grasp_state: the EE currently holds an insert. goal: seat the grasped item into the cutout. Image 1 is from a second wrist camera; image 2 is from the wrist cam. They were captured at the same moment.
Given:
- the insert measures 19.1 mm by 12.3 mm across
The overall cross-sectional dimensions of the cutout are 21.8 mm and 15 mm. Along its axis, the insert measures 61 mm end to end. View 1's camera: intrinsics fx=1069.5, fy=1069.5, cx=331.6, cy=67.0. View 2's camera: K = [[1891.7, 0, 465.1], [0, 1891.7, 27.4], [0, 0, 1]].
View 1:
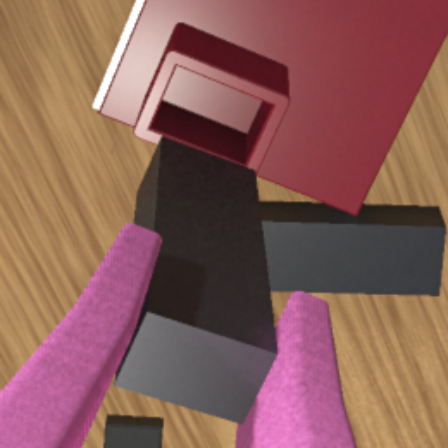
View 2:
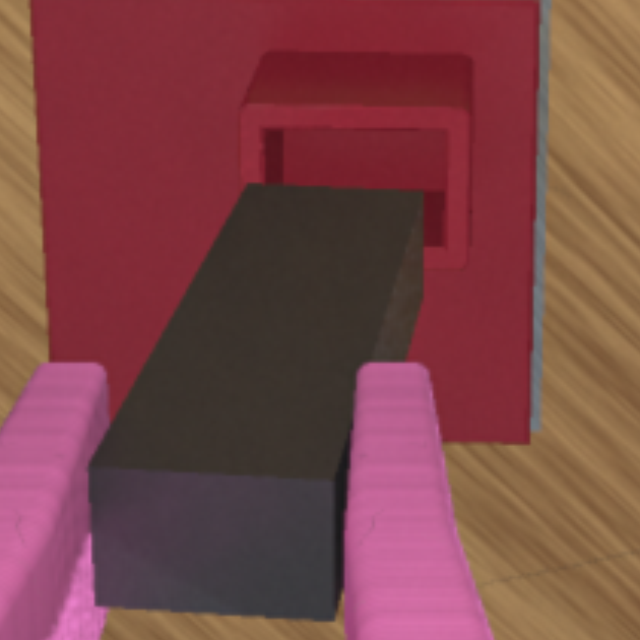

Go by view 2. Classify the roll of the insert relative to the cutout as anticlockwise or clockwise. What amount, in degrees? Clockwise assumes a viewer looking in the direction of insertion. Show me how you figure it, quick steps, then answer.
Across its tip, its midline runs from (248,236) to (423,244)
Matched to the cutout, that would run from (248,236) to (423,244)
So it's rolled about 0°
=> 0 degrees

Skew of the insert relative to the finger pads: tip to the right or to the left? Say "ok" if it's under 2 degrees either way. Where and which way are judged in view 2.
Right

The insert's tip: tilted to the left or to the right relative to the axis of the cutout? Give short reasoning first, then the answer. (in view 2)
Tip at (335,240)
50 mm back along its center line: (240,474)
If it were straight, that would be at (283,476)
The difference has a component of 42.9 px to the left
At about 12.14 px/mm, that's 42.9 / 12.14 = 3.5 mm
Its tail end leans asin(3.5 / 50) = 4° that way, so its tip points to the right
=> Right

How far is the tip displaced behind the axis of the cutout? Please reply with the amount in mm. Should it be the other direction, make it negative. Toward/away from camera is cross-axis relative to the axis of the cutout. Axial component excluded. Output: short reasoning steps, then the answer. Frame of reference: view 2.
View 2: tip at (335,240), cutout at (354,190)
View 1: tip at (196,180), cutout at (211,117)
Let g be the gap along the axis, d the offset away from view 2's camera, and s the offset to the right in view 2
s ≈ -0.9 mm
In view 2 it looks 5.7 mm out along the axis: 0.37 g + 0.93 d = 5.7
In view 1 it looks 12.3 mm out along the axis: 0.35 g - 0.84 d - 0.41 s = 12.3
Solving: g = 25.0 mm, d = -3.8 mm
=> -3.8
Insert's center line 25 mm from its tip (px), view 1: (196,244)
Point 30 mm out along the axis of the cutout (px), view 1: (202,172)
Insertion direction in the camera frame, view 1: [-0.05, -0.30, 0.95]
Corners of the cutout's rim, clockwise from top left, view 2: (263,130), (444,133), (443,248), (265,245)
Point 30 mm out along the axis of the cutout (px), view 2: (332,293)
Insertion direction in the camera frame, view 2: [0.02, -0.28, 0.96]
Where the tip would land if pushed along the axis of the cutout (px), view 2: (353,159)
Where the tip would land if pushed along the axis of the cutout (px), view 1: (204,133)
